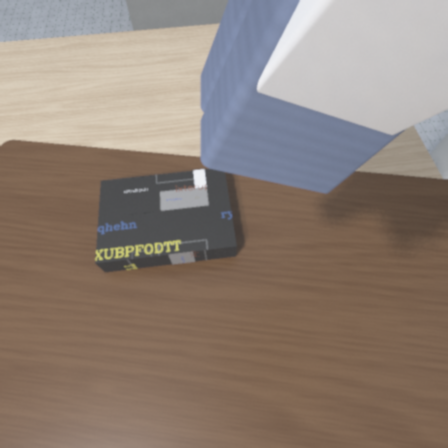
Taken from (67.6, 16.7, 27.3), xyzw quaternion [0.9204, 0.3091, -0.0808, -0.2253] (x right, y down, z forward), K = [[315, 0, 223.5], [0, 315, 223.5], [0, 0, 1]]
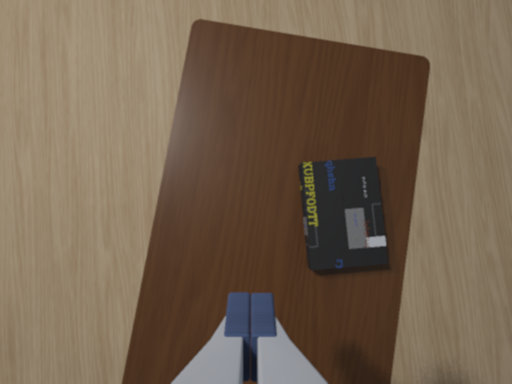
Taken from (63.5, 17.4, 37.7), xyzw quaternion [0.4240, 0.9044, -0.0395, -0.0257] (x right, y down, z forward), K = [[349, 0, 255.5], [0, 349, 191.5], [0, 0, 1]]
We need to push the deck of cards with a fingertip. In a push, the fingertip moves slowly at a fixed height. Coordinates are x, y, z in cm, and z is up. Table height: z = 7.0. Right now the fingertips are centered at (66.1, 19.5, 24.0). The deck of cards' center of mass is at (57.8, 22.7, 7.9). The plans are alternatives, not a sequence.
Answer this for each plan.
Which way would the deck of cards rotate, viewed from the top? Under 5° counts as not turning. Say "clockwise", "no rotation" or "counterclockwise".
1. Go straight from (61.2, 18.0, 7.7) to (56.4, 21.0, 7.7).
clockwise
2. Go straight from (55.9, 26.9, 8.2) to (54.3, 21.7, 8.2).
counterclockwise
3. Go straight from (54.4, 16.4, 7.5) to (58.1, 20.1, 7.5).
counterclockwise
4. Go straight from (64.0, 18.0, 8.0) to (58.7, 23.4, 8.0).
counterclockwise
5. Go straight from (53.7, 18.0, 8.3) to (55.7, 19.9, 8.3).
no rotation
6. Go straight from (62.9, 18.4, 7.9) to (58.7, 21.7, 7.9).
no rotation
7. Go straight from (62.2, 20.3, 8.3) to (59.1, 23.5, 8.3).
counterclockwise
